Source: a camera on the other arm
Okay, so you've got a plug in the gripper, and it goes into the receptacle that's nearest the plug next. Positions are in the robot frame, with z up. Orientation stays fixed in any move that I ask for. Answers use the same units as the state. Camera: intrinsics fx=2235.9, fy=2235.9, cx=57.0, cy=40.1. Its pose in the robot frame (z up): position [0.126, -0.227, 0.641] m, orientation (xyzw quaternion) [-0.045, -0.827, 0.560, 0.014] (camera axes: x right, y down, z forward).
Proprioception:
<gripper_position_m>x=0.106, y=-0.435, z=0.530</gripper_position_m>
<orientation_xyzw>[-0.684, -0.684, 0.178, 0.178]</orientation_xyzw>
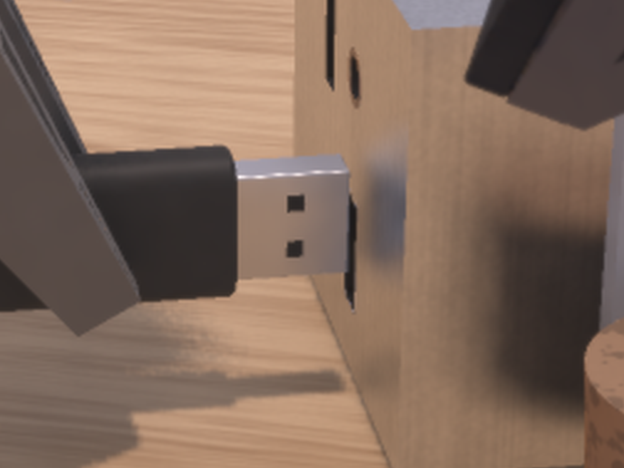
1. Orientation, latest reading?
[-0.684, -0.684, 0.178, 0.178]
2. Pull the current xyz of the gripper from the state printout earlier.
x=0.106, y=-0.435, z=0.530
